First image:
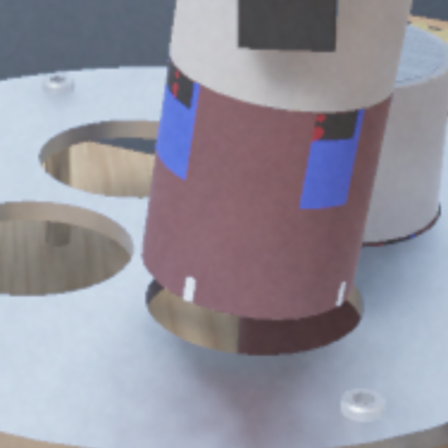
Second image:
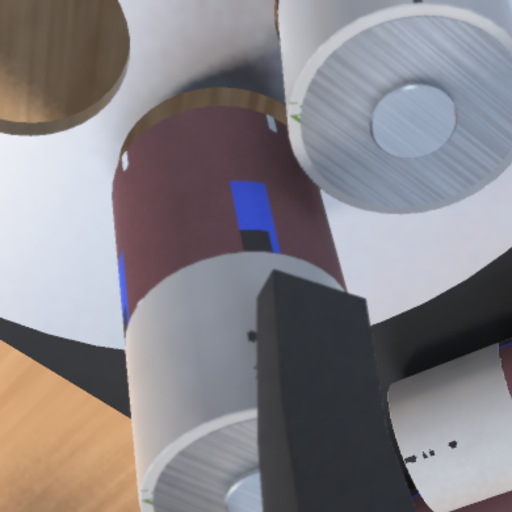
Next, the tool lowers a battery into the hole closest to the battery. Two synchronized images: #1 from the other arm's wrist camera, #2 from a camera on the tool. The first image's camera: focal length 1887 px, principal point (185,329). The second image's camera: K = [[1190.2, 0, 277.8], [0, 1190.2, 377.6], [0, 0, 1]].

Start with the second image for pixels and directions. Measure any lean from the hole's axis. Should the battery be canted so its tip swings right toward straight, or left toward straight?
Right
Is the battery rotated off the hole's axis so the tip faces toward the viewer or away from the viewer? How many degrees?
Toward, 1 degree
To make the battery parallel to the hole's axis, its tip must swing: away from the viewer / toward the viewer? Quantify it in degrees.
Away, 1 degree
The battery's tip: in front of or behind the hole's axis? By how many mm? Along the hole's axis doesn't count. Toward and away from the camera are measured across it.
In front, 1 mm
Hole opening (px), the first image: (254,300)
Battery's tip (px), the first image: (247,267)
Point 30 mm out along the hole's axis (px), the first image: (265,121)
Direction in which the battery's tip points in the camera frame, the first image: [-0.14, 0.86, 0.49]
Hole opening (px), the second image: (220,175)
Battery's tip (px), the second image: (214,189)
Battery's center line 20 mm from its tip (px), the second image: (229,274)
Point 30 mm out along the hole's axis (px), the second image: (224,299)
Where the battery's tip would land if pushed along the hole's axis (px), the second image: (213,170)
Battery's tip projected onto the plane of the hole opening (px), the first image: (245,297)
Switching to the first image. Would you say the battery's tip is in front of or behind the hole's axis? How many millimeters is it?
Behind, 1 mm
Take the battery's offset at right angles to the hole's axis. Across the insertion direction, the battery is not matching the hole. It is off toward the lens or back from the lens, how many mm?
Back from the lens, 1 mm.
